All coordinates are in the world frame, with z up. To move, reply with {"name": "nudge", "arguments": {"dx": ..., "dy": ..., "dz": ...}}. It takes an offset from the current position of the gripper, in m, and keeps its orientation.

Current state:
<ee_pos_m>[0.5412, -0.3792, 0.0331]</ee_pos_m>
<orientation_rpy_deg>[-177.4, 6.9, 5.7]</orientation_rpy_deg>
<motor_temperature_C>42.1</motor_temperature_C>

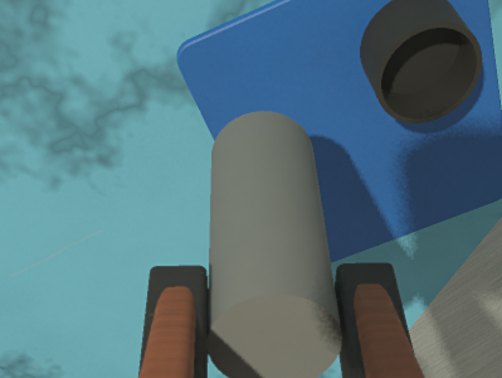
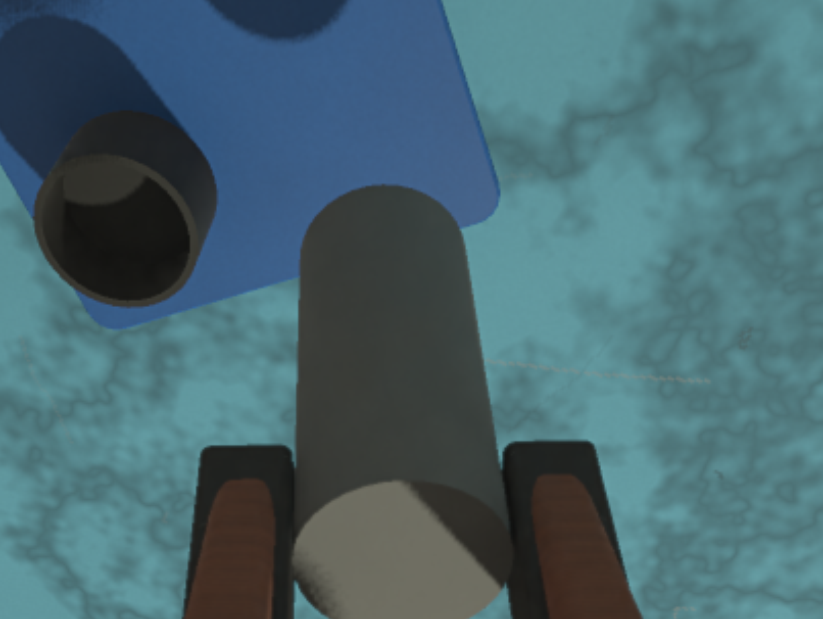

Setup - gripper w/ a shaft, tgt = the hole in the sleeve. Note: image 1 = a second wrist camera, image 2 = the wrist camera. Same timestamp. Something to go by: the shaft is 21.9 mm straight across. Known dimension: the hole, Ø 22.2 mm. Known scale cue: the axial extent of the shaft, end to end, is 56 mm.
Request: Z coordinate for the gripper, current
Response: 0.0331 m
